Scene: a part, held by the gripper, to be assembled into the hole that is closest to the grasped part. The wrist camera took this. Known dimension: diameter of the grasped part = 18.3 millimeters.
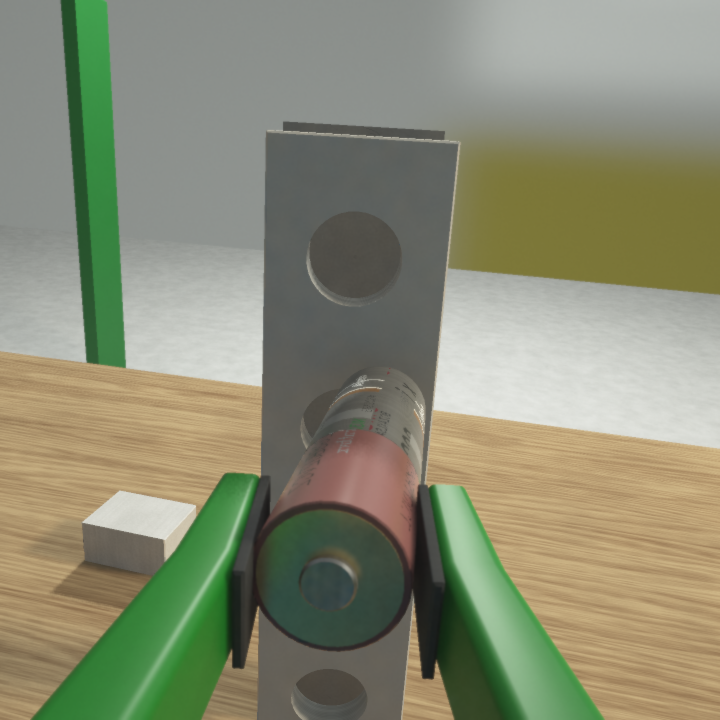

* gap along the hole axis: 7.5 mm
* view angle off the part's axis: 17°

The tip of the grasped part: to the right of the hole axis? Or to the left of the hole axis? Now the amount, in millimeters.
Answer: right, 7.3 mm

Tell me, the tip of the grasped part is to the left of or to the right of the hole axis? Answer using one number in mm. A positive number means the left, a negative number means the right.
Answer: -7.3
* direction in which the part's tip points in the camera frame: [0.12, -0.21, 0.97]

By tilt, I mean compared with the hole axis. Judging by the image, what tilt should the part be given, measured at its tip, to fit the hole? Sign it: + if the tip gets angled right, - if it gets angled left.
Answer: -6°

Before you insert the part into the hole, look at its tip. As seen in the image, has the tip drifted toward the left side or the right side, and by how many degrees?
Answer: The right side, 6 degrees
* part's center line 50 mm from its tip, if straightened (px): (388, 557)
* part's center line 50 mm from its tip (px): (347, 519)

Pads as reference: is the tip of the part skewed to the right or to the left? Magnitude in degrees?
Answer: right, 7°

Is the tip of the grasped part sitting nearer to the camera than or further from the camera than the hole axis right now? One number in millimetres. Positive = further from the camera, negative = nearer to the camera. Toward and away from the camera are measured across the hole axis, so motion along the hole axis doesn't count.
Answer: -7.9

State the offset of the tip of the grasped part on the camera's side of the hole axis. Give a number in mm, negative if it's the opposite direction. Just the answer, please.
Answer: 7.9
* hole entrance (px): (344, 429)
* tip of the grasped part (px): (380, 409)
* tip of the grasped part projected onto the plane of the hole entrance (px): (379, 396)
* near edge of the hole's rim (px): (344, 388)
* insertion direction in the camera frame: [0.01, -0.32, 0.95]

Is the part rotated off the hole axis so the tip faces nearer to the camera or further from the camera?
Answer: further
